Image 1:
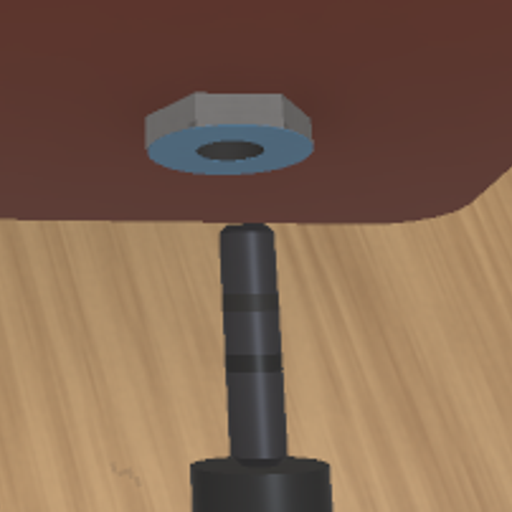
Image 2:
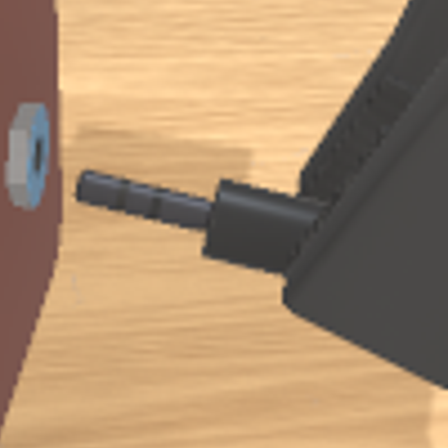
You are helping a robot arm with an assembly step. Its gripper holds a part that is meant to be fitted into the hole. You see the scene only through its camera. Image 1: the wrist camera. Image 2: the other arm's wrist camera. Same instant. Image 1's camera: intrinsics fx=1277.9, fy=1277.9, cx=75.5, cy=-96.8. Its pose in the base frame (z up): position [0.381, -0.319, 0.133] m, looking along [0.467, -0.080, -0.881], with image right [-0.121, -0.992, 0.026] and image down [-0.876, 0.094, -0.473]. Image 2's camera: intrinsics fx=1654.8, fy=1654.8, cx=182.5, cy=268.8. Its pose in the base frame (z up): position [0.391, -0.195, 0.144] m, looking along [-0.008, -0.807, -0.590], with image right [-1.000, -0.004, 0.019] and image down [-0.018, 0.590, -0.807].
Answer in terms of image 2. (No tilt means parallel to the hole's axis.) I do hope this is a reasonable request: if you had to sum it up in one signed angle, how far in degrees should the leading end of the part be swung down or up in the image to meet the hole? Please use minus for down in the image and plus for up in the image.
-9°
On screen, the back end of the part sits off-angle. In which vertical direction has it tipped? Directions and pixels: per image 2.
Down
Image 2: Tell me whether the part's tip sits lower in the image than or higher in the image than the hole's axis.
Lower
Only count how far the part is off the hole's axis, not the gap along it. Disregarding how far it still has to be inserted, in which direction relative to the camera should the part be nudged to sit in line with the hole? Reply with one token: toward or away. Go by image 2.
toward
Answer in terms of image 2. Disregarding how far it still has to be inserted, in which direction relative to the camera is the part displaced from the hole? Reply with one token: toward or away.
away
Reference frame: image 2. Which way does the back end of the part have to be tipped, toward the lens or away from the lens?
Toward the lens
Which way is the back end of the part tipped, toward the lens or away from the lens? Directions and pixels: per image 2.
Away from the lens
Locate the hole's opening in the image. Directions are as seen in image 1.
[229, 150]
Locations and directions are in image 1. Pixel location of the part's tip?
[246, 224]
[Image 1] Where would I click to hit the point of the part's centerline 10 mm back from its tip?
[255, 393]
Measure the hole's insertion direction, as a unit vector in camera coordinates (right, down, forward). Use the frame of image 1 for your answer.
[0.01, -0.88, 0.47]
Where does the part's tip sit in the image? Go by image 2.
[77, 184]
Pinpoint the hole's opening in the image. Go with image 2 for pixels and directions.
[38, 156]
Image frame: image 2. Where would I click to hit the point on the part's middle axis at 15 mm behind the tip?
[221, 219]
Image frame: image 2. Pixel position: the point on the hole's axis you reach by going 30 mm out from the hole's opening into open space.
[340, 183]
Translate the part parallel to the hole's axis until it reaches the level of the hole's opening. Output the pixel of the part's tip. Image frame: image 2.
[42, 181]
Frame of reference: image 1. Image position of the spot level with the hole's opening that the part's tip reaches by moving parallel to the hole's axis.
[242, 168]
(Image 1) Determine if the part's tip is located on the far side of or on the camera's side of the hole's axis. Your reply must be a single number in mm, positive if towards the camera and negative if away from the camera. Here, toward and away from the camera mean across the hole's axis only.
-4.0
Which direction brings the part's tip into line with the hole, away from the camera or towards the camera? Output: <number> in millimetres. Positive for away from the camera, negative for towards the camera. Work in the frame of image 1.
-4.0
